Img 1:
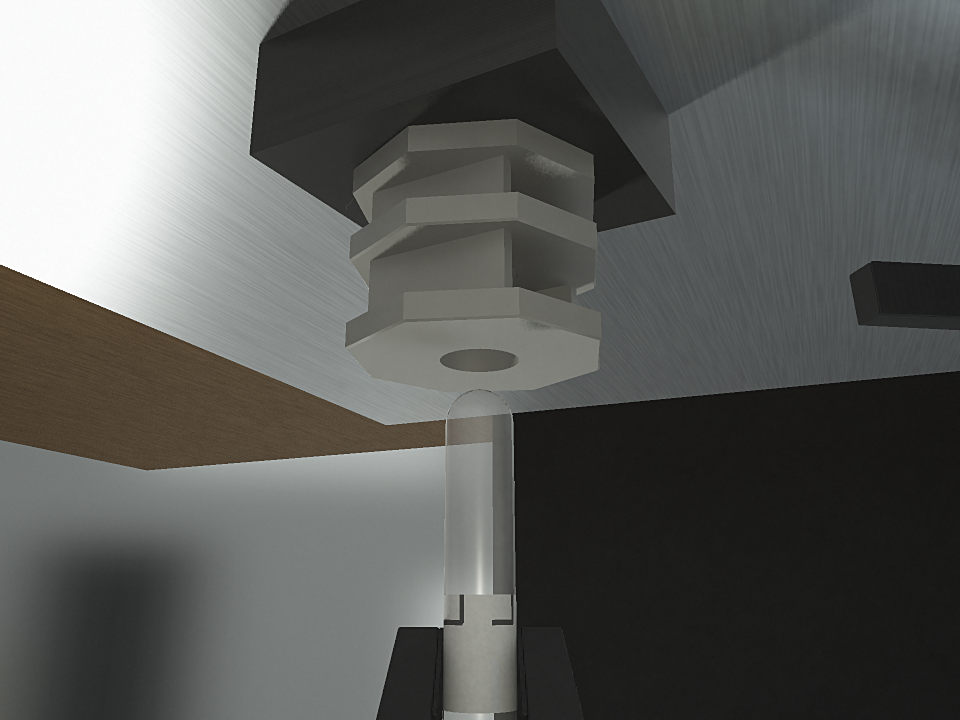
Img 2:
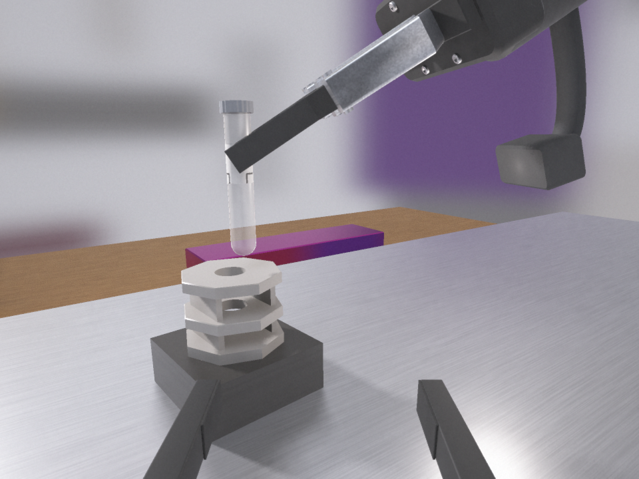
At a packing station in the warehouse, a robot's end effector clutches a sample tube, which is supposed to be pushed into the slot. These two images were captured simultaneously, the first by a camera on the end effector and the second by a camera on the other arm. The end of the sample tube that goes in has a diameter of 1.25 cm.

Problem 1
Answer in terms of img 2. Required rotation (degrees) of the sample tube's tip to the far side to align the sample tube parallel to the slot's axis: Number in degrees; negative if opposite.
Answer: 0

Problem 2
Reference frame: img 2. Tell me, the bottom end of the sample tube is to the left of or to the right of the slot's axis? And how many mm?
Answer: right, 7 mm

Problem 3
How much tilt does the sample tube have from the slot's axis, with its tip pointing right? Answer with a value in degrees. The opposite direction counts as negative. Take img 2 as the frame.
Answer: 0

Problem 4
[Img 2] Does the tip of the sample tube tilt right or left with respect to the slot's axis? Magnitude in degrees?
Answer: 0 deg
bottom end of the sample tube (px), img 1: (479, 390)
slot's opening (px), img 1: (479, 360)
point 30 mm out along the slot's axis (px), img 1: (479, 514)
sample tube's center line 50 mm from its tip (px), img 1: (480, 677)
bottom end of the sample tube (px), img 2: (244, 255)
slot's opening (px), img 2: (230, 271)
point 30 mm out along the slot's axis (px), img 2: (226, 213)
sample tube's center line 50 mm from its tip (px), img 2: (239, 154)
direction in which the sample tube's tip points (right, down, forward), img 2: [0.01, 0.97, 0.23]
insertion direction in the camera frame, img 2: [0.01, 0.97, 0.23]
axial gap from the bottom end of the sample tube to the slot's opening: 8 mm
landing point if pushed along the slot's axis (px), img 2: (245, 270)
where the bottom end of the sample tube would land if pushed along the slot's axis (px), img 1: (479, 349)

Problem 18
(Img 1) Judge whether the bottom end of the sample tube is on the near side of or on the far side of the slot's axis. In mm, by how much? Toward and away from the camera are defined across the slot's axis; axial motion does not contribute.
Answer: near side, 7 mm

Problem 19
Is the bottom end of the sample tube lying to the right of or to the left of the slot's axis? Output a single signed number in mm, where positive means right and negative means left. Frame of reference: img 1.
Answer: 0
